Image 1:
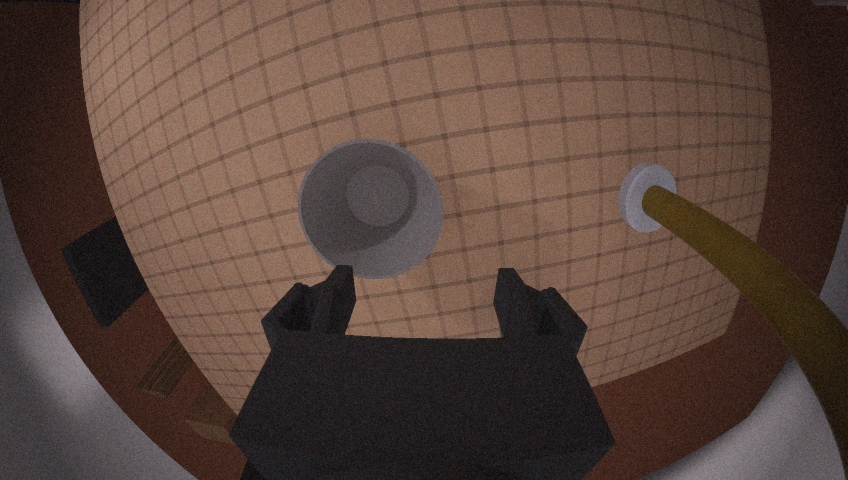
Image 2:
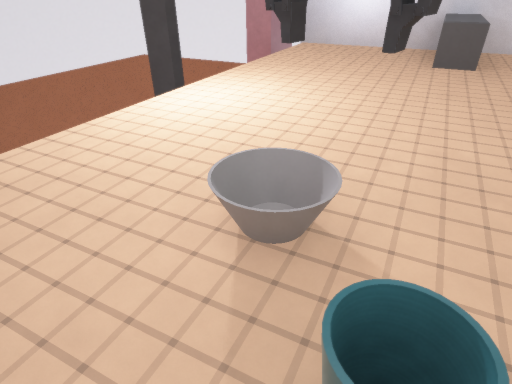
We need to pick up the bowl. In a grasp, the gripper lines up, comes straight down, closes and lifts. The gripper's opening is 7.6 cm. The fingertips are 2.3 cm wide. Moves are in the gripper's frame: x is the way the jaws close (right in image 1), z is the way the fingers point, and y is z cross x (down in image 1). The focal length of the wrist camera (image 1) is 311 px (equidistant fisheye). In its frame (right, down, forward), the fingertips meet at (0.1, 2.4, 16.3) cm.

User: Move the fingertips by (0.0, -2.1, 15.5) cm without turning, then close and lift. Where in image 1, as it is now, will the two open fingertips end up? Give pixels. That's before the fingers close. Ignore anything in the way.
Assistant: (387, 178) and (465, 179)

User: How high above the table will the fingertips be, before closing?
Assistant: 3.5 cm

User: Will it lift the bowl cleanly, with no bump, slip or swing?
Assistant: No

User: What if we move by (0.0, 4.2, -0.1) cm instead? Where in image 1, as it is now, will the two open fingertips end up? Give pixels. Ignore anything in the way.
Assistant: (361, 342) and (486, 344)

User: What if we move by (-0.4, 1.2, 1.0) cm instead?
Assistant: (353, 291) and (483, 294)

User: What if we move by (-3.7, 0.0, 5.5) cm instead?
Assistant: (320, 240) and (426, 242)

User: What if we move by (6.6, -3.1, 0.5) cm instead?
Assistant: (480, 230) and (609, 233)

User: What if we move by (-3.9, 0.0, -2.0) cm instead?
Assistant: (275, 300) and (423, 308)

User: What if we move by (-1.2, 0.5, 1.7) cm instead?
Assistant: (341, 274) and (468, 277)

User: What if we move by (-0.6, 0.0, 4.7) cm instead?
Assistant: (360, 246) and (474, 248)

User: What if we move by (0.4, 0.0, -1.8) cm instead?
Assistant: (355, 303) and (510, 305)
